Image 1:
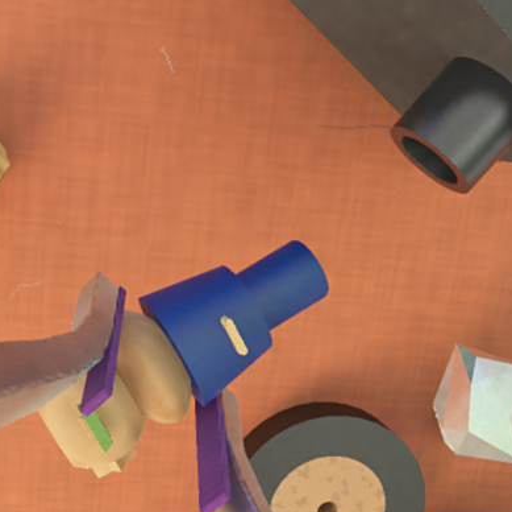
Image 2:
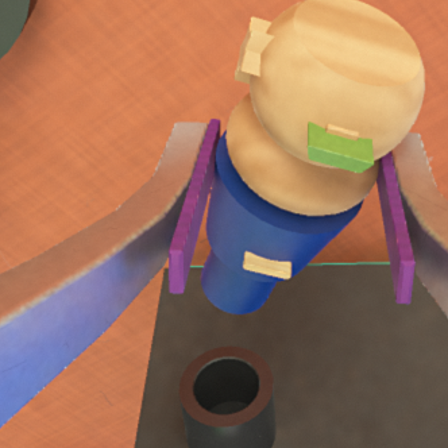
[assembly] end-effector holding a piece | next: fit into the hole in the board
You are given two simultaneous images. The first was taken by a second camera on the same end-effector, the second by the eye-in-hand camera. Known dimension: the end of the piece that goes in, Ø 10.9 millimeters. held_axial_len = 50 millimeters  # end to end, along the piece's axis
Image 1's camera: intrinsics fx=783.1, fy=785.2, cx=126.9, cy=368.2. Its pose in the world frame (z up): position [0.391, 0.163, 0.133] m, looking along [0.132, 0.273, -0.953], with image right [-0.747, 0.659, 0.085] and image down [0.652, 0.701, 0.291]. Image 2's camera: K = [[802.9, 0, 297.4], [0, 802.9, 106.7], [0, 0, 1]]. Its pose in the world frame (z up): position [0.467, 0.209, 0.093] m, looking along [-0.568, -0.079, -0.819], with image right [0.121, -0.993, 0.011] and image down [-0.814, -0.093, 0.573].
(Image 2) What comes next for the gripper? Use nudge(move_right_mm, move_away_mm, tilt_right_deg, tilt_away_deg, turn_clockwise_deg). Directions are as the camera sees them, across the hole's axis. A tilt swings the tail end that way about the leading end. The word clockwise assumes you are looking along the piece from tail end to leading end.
nudge(-2.8, 0.6, -19, 10, 0)

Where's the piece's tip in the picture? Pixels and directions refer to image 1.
[310, 267]

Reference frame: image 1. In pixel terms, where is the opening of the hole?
[428, 160]

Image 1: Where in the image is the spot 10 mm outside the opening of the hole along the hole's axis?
[384, 209]

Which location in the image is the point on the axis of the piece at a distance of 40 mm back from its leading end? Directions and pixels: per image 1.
[101, 394]

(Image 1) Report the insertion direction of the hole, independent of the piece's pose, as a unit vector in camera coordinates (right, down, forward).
[0.65, -0.74, -0.17]

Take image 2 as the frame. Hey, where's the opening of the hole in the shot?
[226, 384]

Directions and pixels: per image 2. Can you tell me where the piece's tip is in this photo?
[234, 284]

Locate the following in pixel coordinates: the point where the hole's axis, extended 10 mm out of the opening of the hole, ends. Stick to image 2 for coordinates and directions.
[222, 346]

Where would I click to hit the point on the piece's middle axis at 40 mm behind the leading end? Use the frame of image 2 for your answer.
[327, 99]

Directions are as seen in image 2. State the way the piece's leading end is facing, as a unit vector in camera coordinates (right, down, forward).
[-0.33, 0.70, 0.63]

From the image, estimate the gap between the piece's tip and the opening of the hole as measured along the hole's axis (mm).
24.8 mm

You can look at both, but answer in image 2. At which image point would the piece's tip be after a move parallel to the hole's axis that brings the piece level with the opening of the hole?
[243, 385]

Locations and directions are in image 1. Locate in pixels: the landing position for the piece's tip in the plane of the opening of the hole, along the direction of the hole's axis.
[417, 148]

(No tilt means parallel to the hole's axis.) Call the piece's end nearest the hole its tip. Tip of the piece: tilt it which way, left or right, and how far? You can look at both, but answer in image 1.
16° to the left

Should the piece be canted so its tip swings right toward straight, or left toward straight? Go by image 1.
Left
